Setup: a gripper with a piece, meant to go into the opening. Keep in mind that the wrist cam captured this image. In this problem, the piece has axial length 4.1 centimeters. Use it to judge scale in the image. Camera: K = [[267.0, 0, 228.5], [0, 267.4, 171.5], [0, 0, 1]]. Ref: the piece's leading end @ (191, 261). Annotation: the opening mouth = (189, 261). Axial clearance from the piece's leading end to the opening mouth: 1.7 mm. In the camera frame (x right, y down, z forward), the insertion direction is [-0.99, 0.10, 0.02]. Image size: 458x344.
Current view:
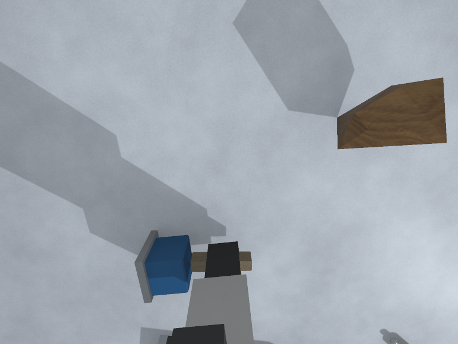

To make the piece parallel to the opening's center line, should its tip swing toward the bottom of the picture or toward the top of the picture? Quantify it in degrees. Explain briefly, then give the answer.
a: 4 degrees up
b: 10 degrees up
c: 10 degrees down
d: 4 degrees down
Tip at (191, 261)
30 mm back along its center line: (235, 261)
If it were straight, that would be at (235, 257)
The difference has a component of 3.4 px toward the bottom of the picture
At about 1.55 px/mm, that's 3.4 / 1.55 = 2.2 mm
Its rear end leans asin(2.2 / 30) = 4° that way, so its tip points toward the top of the picture
Final answer: d
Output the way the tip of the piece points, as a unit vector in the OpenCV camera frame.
[-1.00, 0.01, -0.01]
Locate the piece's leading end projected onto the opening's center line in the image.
(191, 261)
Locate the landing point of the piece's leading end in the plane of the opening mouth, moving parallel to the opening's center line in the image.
(189, 262)
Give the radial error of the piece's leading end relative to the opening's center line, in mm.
0.4
